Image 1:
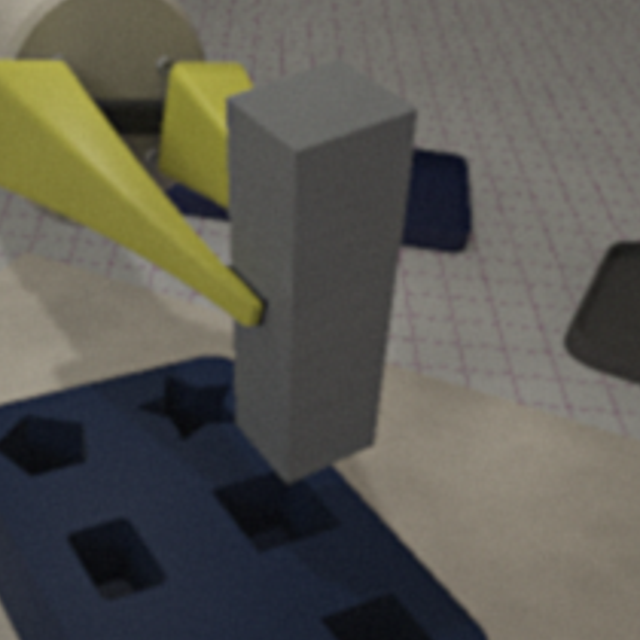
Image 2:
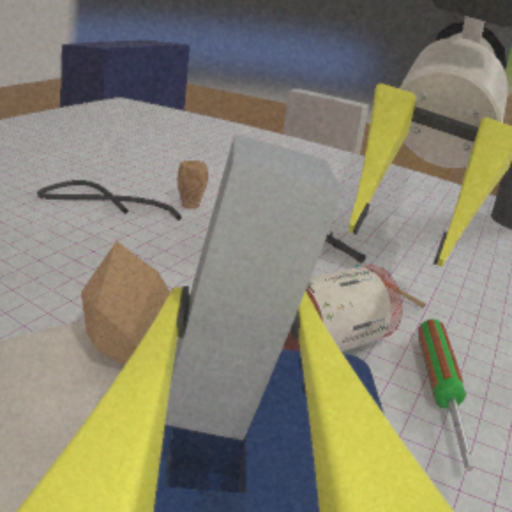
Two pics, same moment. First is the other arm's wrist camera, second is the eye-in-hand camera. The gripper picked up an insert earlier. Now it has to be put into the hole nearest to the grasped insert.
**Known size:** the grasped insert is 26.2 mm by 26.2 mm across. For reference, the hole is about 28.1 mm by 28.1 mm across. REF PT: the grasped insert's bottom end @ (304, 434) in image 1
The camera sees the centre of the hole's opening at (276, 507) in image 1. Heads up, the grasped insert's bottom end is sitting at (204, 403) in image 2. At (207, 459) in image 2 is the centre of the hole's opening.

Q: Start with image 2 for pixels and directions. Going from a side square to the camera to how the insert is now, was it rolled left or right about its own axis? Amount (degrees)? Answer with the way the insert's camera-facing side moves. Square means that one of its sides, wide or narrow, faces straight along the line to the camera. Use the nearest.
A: right, 9°
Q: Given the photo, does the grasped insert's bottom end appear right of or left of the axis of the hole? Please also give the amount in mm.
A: left, 3 mm
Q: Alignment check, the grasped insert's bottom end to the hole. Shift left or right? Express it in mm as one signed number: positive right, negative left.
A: +3
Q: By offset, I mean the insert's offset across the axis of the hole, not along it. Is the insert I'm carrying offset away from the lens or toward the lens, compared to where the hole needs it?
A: It's offset away from the lens.
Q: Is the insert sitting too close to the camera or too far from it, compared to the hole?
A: Too far
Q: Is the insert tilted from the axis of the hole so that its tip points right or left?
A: left
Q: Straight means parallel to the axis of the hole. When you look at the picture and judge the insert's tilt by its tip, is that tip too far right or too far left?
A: The tip is too far left.
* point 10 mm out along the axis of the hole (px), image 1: (281, 481)
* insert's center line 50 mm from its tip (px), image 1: (311, 264)
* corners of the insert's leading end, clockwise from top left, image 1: (236, 424), (319, 389), (374, 445), (287, 483)
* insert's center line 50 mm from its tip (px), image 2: (247, 275)
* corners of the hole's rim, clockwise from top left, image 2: (172, 427), (246, 434), (246, 493), (163, 486)
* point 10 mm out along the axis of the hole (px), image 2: (209, 441)
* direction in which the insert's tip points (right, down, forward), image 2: [-0.26, 0.86, 0.43]
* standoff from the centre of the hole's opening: 27 mm
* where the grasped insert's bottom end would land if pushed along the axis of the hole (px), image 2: (199, 454)
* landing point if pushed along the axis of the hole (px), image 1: (288, 509)
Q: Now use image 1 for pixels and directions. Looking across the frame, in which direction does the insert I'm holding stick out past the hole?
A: To the right.
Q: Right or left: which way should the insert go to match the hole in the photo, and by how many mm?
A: Left, 4 mm
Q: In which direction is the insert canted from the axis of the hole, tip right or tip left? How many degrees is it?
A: right, 7°
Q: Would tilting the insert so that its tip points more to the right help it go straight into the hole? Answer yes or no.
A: no
